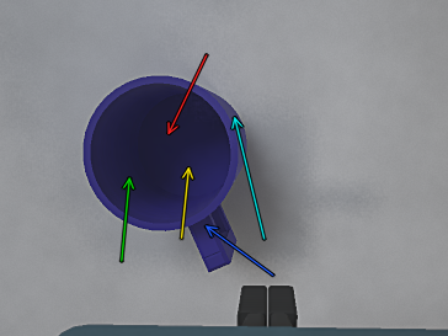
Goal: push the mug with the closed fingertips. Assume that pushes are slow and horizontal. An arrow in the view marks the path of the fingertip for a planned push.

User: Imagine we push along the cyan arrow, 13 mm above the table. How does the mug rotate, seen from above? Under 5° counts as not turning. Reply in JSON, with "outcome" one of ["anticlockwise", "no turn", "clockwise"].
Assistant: {"outcome": "anticlockwise"}
